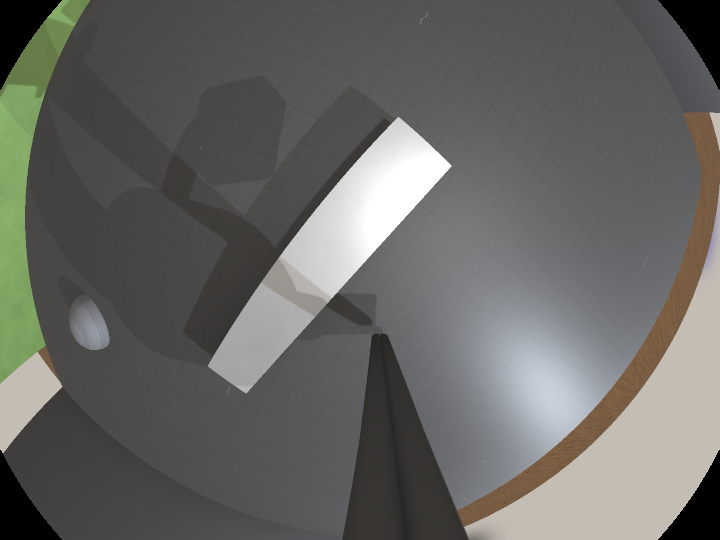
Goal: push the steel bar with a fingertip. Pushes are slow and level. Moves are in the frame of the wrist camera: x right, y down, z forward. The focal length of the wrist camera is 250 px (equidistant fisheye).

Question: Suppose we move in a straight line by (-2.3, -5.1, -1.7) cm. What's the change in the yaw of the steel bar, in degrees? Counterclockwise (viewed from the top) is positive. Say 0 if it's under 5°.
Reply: 16
